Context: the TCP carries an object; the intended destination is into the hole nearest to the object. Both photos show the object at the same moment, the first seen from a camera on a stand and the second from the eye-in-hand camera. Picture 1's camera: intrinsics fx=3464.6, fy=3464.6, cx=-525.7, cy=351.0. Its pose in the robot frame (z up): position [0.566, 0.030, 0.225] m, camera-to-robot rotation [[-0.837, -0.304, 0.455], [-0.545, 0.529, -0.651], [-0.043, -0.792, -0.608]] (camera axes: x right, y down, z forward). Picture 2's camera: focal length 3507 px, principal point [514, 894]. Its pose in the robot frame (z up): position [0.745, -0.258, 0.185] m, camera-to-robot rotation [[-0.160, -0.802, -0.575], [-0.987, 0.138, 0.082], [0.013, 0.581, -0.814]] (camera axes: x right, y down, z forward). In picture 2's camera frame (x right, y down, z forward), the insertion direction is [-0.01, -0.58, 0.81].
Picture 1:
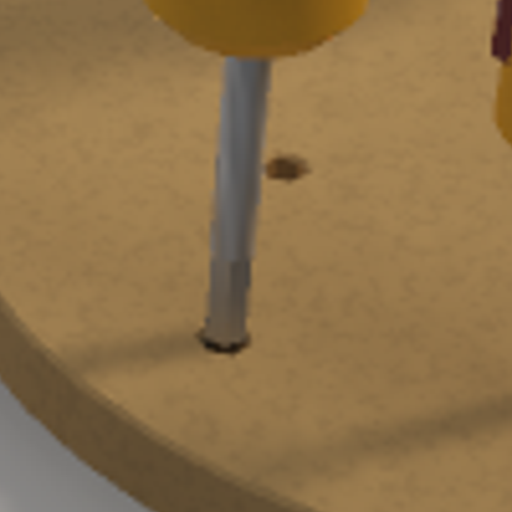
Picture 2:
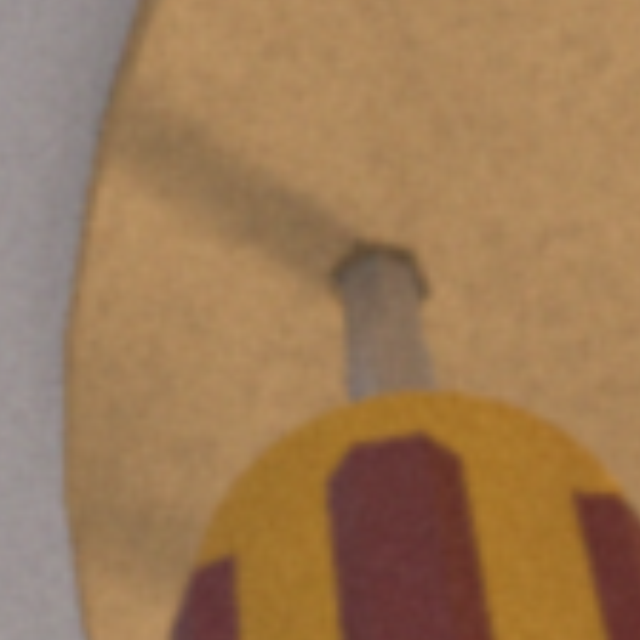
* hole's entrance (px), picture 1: [224, 338]
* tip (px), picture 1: [224, 336]
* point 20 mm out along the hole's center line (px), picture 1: [242, 175]
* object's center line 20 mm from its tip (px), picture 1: [239, 162]
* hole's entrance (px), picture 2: [379, 285]
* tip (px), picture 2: [377, 289]
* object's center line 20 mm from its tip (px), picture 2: [399, 439]
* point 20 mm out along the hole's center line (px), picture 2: [371, 458]
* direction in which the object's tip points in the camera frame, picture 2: [-0.09, -0.52, 0.85]
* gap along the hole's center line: 0.3 mm
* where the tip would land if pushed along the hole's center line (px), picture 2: [377, 286]
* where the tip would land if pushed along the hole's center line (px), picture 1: [224, 338]
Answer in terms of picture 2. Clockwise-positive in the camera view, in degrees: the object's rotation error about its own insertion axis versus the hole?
20°
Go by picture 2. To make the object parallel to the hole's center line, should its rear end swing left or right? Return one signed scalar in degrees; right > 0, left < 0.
-4
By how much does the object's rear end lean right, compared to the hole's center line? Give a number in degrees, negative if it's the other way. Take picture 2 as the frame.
+4
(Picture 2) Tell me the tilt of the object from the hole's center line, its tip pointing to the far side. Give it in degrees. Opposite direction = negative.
+4
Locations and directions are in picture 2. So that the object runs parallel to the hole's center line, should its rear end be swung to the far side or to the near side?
far side
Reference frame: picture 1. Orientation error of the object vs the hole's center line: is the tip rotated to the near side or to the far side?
near side
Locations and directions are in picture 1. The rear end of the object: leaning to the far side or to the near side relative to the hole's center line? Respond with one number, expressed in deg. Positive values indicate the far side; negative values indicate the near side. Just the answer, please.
+6
